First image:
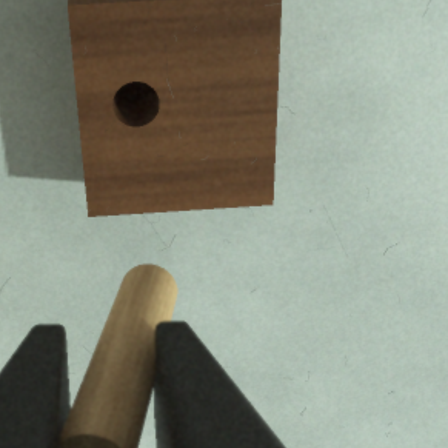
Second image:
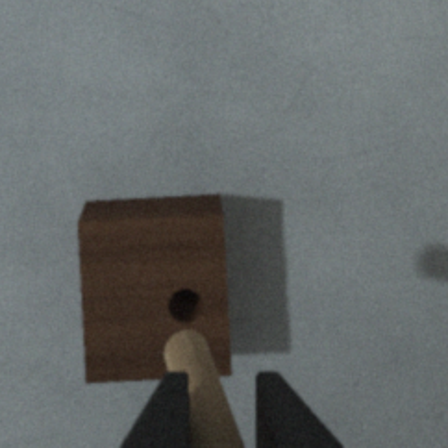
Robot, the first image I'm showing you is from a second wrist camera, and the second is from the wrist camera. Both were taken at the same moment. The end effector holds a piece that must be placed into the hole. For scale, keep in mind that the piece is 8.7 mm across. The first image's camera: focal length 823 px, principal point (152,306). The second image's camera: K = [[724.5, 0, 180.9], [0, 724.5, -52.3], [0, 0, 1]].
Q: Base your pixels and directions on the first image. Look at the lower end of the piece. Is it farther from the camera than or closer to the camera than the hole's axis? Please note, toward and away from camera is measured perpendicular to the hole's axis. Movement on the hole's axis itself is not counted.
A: farther
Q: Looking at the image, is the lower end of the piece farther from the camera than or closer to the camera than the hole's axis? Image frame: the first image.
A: farther
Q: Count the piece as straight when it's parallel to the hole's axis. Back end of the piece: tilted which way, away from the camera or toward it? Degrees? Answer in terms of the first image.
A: Toward the camera, 7°
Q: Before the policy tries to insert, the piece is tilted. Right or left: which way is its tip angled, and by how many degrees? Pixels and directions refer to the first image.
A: Right, 11 degrees
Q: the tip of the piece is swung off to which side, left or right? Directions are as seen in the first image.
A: right
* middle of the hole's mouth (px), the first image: (136,104)
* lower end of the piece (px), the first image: (149,289)
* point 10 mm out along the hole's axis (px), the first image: (138,124)
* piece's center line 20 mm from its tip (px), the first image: (127,357)
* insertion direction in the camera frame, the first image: [-0.06, -0.55, 0.83]
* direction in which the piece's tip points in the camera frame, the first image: [0.14, -0.46, 0.88]
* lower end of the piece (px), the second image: (185,350)
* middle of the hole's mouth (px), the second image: (185,305)
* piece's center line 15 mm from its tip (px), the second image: (202,403)
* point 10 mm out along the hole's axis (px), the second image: (185,325)
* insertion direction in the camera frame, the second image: [0.00, 0.01, 1.00]
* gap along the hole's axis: 45.1 mm
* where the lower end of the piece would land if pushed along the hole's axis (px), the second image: (184,256)
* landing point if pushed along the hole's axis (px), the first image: (137,167)
